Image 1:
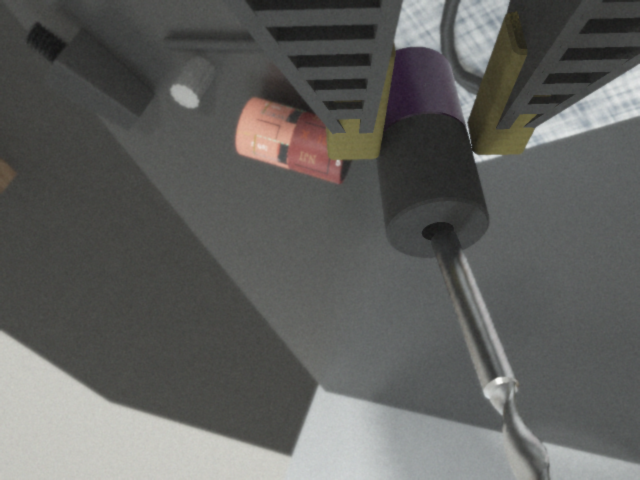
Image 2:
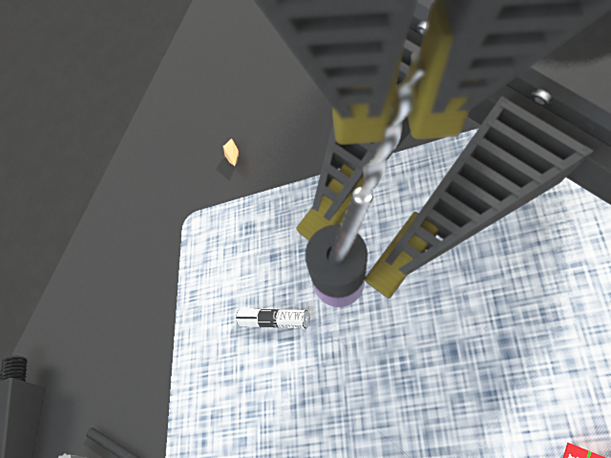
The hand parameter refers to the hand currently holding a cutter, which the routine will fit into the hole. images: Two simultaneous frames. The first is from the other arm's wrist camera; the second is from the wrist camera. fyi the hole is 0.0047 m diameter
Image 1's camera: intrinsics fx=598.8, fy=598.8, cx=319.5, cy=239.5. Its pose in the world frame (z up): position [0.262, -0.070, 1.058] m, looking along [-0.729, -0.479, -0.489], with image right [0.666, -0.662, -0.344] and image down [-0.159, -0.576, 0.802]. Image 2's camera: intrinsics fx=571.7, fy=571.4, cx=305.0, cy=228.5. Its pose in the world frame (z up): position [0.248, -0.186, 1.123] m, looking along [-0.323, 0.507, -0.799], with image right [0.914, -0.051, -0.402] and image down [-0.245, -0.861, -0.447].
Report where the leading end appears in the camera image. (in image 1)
x=443, y=239
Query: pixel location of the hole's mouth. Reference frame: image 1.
x=437, y=231
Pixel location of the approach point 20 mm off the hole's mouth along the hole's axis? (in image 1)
x=462, y=359
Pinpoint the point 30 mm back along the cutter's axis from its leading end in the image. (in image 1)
x=508, y=405
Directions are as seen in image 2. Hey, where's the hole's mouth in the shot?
x=336, y=254
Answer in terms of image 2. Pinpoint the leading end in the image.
x=336, y=259
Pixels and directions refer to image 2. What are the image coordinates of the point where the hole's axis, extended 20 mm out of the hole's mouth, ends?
x=333, y=230
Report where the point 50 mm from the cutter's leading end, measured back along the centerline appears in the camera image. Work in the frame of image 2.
x=394, y=119
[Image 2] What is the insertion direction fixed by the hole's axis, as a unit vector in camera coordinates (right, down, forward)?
[0.07, 0.29, 0.95]
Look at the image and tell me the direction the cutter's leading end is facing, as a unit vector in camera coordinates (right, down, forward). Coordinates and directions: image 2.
[-0.14, 0.50, 0.85]
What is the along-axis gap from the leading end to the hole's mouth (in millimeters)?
1 mm
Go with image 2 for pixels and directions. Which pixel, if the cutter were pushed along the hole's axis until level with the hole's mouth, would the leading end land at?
x=336, y=260
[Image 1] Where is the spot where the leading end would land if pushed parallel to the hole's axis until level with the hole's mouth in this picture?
x=442, y=235
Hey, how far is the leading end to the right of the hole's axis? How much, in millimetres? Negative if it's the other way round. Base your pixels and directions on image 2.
0
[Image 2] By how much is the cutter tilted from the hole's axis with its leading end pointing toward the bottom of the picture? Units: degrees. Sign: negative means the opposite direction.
+13.5
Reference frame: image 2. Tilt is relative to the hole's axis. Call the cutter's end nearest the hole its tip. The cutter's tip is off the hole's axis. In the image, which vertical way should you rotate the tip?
Up
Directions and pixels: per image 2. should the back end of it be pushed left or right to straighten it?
left
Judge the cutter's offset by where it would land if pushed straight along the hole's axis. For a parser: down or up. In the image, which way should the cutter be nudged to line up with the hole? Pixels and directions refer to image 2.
up
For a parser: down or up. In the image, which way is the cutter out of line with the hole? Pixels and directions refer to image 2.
down
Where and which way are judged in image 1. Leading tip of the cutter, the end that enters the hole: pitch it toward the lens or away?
Toward the lens
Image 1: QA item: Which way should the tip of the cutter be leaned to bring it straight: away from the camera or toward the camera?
The tip should be leaned 17.4° toward the camera.
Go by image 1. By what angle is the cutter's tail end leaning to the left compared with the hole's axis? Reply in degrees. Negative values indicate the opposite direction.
-6.3
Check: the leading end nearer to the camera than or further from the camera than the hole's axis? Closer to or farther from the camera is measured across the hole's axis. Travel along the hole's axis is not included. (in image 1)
Further
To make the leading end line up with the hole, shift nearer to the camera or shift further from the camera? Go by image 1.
Nearer
